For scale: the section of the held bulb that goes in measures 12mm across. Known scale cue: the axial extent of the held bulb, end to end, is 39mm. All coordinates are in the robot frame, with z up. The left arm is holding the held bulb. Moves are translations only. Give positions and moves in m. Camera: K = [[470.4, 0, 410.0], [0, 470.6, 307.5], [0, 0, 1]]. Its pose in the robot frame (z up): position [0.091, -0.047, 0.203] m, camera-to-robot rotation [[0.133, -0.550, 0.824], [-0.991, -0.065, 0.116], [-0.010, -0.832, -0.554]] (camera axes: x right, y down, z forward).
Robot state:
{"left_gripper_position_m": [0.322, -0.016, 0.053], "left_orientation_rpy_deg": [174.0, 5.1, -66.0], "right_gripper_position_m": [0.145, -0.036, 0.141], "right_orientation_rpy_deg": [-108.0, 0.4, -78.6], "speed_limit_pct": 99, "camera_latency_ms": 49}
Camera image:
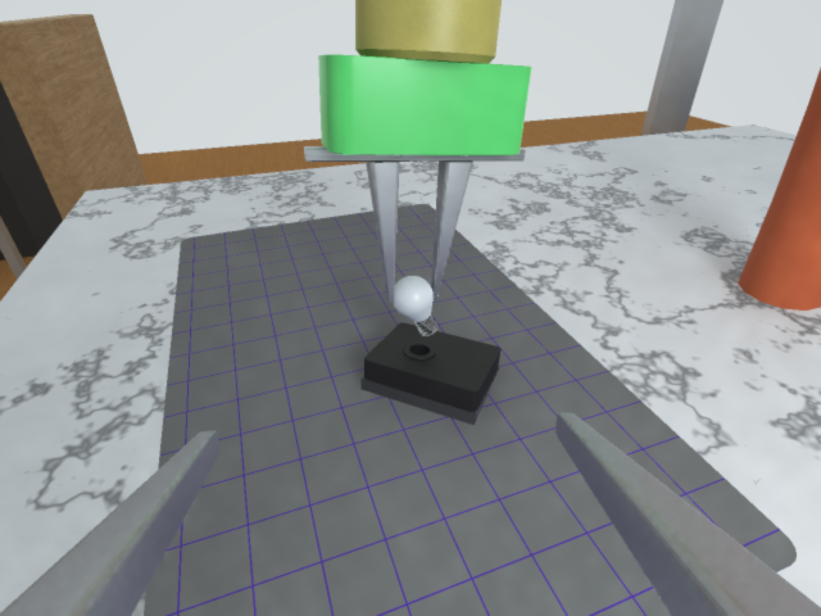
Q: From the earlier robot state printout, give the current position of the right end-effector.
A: [0.145, -0.036, 0.141]
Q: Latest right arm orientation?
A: [-108.0, 0.4, -78.6]
